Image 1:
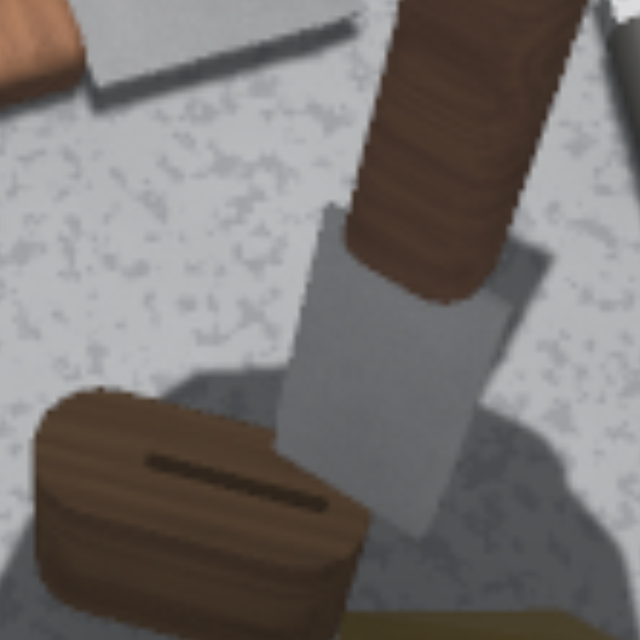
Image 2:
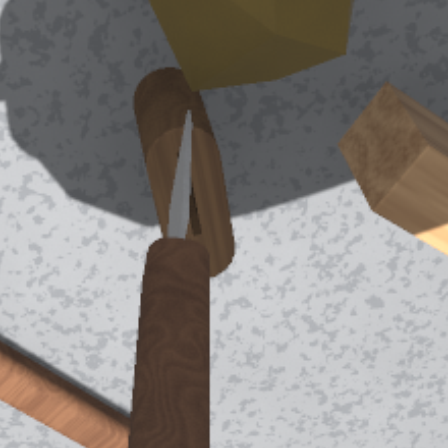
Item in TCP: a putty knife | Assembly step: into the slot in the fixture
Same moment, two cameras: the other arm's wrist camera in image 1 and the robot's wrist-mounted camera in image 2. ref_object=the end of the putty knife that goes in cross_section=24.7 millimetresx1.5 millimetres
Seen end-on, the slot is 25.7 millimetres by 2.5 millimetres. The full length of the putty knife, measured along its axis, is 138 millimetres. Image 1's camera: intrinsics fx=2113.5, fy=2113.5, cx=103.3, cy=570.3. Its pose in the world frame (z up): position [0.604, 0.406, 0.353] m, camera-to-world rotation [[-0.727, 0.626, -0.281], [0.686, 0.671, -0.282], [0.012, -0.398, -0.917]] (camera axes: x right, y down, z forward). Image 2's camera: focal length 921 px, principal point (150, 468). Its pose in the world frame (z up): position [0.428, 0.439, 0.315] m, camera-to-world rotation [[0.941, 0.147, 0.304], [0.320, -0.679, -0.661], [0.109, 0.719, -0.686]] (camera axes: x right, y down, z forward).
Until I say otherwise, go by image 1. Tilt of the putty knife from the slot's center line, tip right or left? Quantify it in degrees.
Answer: left, 1°

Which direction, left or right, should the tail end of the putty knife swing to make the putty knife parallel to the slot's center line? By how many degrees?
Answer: left, 1°

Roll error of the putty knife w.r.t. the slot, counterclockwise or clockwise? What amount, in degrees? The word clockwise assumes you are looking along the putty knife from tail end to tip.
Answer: clockwise, 20°

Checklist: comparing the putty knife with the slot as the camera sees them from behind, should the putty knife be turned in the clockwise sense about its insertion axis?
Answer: No

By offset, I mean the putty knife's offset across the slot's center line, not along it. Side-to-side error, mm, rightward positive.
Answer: 15 mm

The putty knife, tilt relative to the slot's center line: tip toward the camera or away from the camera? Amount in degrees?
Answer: toward, 9°

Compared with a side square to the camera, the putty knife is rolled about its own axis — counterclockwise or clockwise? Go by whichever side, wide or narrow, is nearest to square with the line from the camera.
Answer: clockwise

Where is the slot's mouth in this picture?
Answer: (236, 482)

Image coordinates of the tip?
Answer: (347, 492)

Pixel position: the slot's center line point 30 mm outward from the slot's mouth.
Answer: (253, 377)

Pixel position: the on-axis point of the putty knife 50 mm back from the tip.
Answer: (420, 247)

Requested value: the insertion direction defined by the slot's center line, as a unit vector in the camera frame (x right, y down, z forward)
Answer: [-0.01, 0.40, 0.92]

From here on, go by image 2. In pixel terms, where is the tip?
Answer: (180, 153)

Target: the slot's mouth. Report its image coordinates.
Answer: (189, 194)

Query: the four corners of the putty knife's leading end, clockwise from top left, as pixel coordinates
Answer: (187, 111), (190, 111), (174, 192), (172, 192)

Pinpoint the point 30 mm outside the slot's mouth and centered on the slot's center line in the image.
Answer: (206, 257)

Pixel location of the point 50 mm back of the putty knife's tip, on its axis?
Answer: (175, 270)

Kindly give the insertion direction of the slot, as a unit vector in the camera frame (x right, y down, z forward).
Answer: [-0.11, -0.72, 0.69]

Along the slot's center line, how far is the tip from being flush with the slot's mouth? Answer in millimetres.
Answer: 5 mm

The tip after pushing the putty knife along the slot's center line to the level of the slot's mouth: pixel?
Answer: (178, 143)

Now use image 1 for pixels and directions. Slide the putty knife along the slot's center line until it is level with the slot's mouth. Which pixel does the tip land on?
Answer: (343, 508)
